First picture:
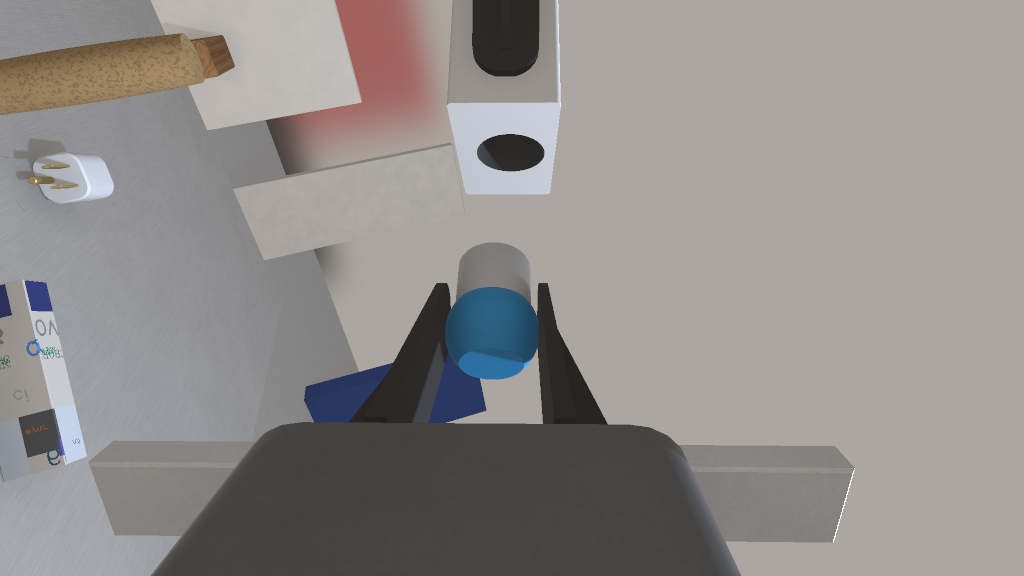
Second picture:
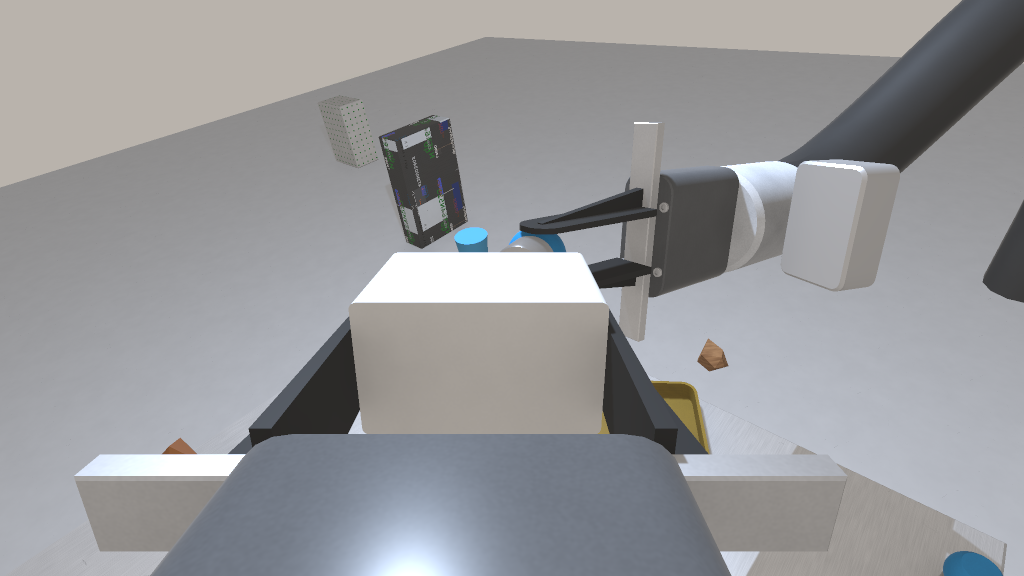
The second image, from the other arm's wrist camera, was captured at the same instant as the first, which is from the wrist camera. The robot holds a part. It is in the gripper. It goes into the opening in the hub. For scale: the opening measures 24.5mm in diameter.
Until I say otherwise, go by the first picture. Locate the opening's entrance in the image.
(510, 153)
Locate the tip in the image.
(494, 265)
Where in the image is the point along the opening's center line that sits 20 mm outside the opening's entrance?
(510, 204)
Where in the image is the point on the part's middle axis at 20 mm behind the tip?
(493, 317)
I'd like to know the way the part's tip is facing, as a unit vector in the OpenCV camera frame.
[0.00, -0.80, 0.60]
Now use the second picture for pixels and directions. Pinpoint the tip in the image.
(518, 272)
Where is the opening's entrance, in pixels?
(492, 300)
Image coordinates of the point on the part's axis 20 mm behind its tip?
(532, 259)
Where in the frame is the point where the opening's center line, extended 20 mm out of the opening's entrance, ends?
(494, 281)
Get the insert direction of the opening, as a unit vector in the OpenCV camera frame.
[0.00, 0.33, -0.94]
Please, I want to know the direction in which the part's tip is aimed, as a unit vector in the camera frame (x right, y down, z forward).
[-0.34, 0.31, -0.89]
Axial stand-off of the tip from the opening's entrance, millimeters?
45.9 mm
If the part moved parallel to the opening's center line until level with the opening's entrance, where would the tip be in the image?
(519, 314)
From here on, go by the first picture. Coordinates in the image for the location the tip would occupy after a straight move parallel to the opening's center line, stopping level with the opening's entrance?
(496, 139)
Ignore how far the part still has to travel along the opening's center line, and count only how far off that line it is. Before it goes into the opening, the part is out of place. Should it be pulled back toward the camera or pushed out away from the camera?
Pushed out
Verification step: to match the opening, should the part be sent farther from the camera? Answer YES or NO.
YES
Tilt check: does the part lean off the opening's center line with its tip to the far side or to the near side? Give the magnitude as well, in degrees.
20° to the far side
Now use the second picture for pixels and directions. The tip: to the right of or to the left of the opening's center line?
right
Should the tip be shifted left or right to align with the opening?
left
